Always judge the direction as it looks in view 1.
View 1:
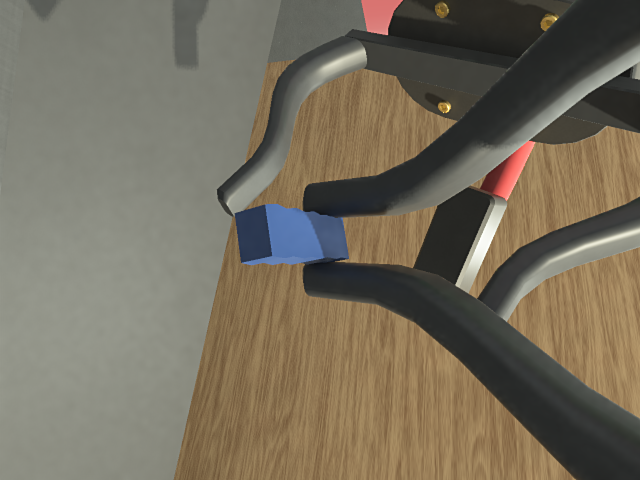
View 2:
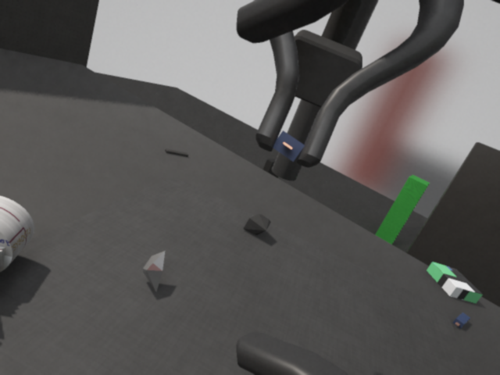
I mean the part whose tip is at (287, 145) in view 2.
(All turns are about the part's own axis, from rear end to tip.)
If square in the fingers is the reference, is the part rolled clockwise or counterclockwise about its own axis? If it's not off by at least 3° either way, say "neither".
Counterclockwise
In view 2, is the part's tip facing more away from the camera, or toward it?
Toward
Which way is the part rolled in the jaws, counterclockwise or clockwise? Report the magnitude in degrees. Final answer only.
Counterclockwise, 11°
